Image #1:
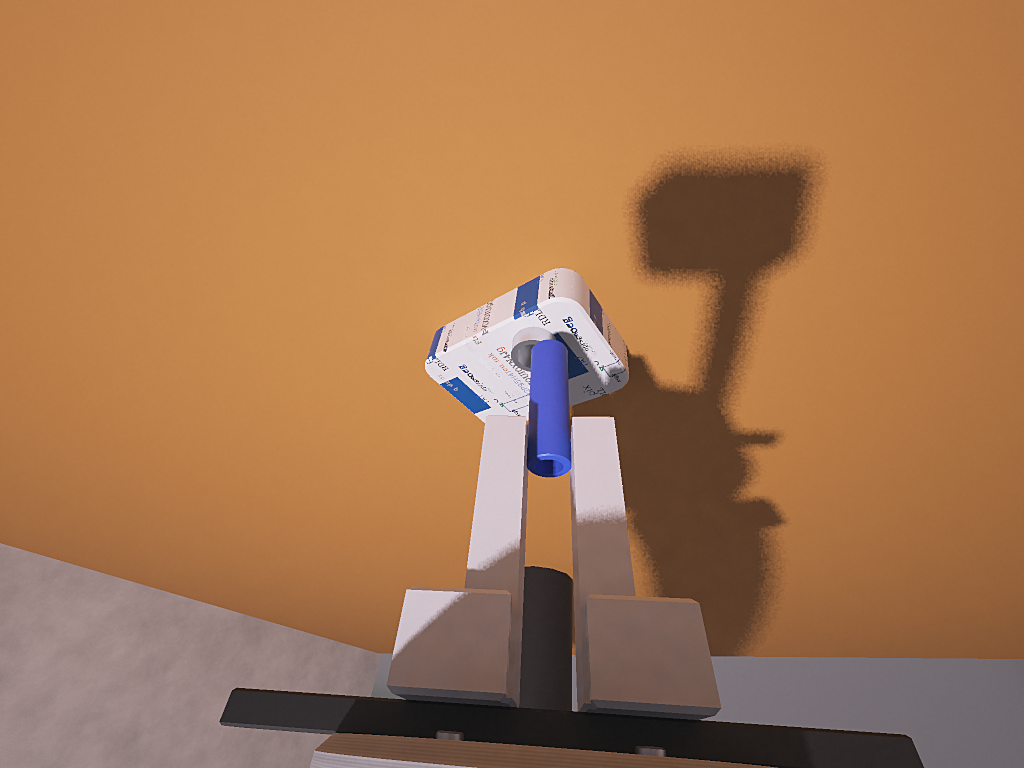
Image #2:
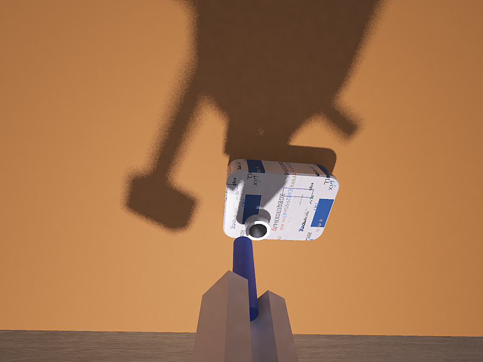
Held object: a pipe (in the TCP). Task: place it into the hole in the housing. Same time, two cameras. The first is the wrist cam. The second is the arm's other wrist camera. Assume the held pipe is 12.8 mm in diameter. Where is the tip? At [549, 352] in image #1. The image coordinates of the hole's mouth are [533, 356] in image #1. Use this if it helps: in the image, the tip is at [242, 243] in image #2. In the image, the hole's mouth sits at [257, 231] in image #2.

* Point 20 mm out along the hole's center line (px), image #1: [529, 396]
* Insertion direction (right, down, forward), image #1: [0.10, -0.75, 0.65]
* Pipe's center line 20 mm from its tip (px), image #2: [243, 268]
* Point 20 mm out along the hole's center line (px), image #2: [262, 253]
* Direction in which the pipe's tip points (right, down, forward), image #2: [-0.02, -0.44, 0.90]
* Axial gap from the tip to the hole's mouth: 7.5 mm
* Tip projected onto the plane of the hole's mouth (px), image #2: [242, 235]
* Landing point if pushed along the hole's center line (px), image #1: [550, 338]

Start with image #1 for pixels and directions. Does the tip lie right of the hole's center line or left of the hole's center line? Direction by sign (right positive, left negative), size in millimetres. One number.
5.7

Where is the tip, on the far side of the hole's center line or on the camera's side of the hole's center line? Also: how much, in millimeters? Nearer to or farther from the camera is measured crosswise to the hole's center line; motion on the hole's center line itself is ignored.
Camera's side, 10.2 mm

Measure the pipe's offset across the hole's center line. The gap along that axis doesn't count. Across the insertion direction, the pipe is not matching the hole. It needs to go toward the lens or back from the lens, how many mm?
Back from the lens, 10.2 mm.

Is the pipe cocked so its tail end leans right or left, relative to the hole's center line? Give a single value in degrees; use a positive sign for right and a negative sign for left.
3

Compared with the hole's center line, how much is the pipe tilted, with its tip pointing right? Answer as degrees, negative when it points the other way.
-3

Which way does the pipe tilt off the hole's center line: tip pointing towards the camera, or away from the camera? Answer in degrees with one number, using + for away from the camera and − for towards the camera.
0
